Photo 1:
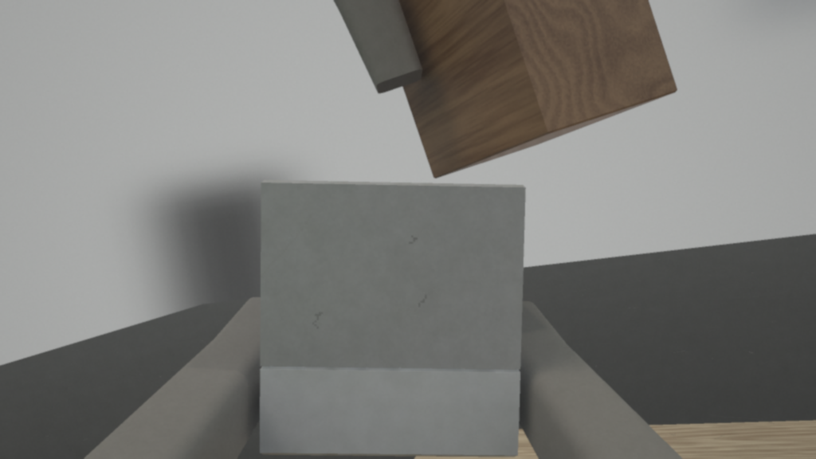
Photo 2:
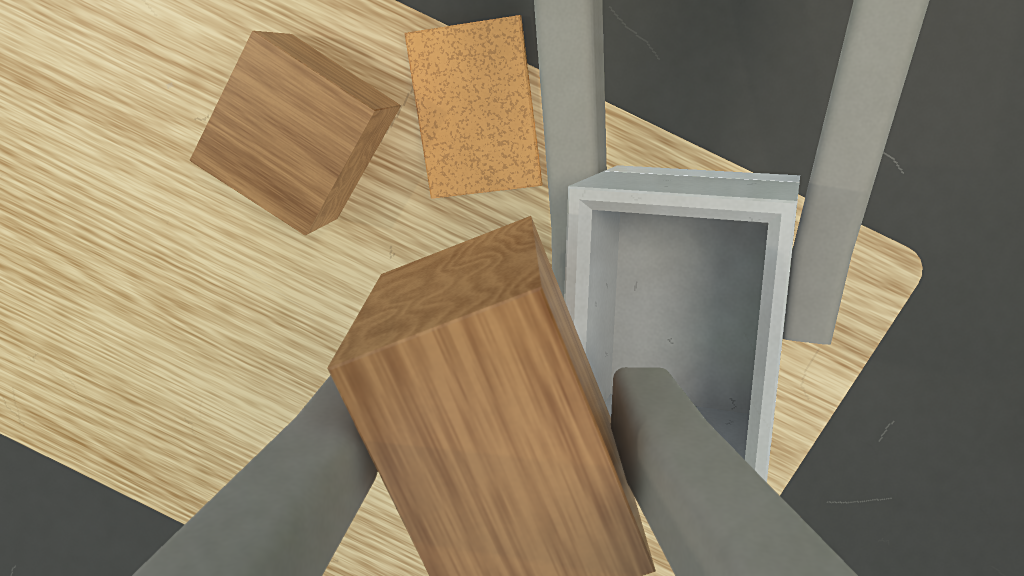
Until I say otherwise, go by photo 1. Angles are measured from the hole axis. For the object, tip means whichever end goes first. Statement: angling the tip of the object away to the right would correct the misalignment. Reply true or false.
false
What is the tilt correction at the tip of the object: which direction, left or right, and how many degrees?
Left, 20°
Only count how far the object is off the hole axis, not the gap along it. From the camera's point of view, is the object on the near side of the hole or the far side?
The far side.
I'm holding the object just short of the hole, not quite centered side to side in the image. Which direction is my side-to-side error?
Rightward.
